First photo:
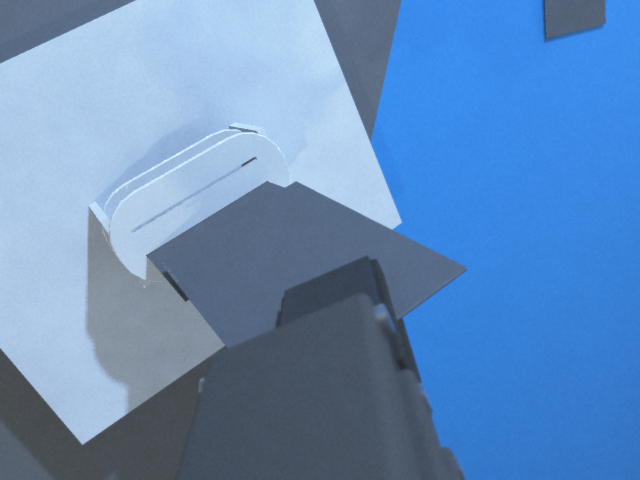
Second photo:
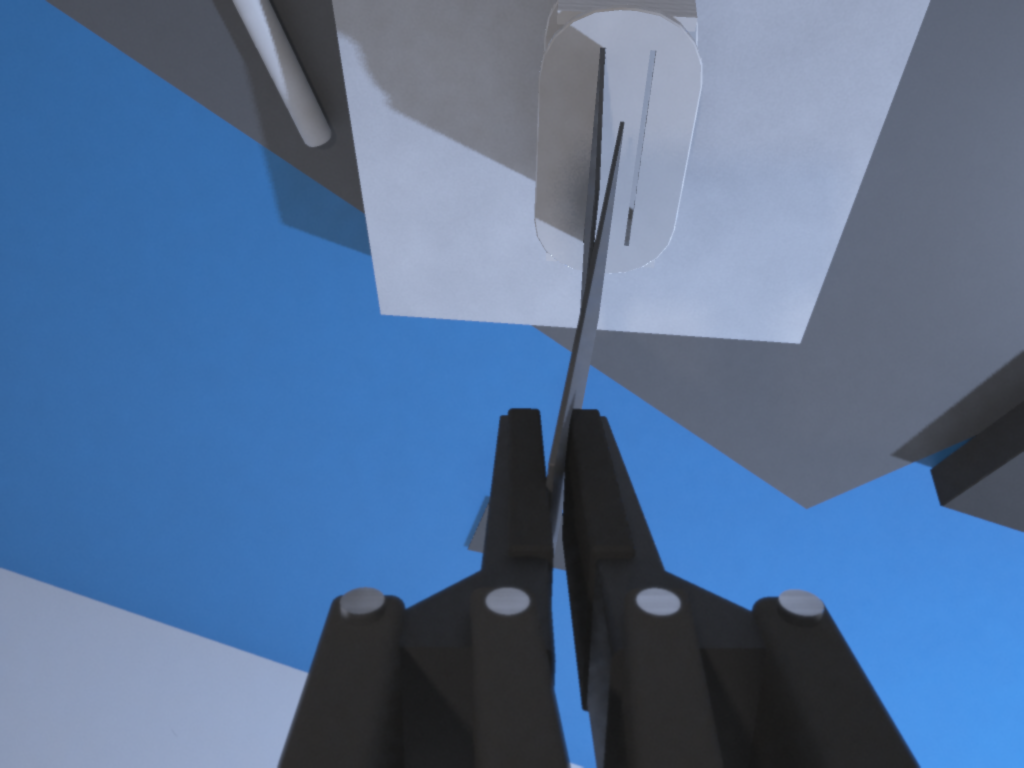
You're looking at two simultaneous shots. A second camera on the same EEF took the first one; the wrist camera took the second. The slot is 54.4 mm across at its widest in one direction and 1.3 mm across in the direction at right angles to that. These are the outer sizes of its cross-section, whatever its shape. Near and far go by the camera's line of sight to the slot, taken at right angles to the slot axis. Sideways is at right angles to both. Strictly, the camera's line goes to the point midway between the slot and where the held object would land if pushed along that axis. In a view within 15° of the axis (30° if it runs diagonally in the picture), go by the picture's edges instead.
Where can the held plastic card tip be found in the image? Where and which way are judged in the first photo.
(231, 221)
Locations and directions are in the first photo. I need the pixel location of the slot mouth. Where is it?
(195, 193)
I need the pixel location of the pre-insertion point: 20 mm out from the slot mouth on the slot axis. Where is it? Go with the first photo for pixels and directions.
(212, 202)
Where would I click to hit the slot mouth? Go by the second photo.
(638, 157)
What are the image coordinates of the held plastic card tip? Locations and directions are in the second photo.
(608, 229)
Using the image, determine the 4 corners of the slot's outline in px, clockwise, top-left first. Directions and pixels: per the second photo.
(649, 54), (655, 54), (629, 243), (624, 242)
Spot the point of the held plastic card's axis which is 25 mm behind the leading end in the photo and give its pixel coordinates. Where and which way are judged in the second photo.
(593, 304)
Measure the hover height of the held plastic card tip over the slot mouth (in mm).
26.8
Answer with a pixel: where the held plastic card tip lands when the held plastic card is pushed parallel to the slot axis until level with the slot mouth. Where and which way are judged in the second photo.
(610, 160)
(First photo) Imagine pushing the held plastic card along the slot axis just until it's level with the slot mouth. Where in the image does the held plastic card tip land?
(207, 207)
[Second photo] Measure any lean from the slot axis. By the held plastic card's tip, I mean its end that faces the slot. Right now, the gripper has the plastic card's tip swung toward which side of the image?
Right
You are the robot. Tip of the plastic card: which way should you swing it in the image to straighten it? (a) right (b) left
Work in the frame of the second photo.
b
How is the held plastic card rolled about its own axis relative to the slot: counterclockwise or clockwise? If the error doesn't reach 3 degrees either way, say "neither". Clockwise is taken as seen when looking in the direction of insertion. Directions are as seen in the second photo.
neither
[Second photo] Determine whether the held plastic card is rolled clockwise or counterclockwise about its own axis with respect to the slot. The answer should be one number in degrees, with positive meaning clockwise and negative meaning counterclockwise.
1
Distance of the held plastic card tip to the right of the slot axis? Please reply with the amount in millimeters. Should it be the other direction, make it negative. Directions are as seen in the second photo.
-6.8
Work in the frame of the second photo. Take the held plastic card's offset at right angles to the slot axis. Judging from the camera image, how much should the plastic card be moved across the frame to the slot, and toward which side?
6.8 mm toward the right
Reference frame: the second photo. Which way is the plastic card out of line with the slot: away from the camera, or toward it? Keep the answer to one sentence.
It is out of line away from the camera.
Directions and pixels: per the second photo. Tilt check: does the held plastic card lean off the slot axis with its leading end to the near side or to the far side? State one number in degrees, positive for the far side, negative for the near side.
1
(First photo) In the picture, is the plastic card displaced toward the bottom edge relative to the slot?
Yes
